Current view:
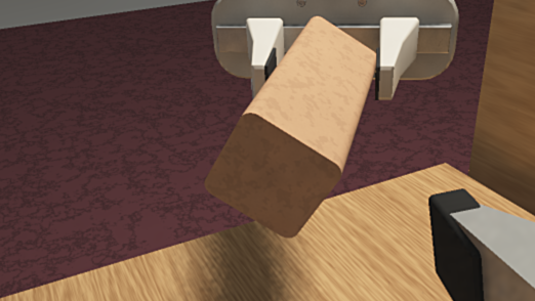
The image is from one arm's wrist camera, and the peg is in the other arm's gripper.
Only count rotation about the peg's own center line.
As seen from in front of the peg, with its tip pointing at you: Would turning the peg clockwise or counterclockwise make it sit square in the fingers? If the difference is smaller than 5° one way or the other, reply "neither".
counterclockwise
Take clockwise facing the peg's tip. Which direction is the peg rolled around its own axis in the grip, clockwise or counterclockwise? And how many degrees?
clockwise, 32°
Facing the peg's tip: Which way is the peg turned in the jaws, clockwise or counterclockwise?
clockwise
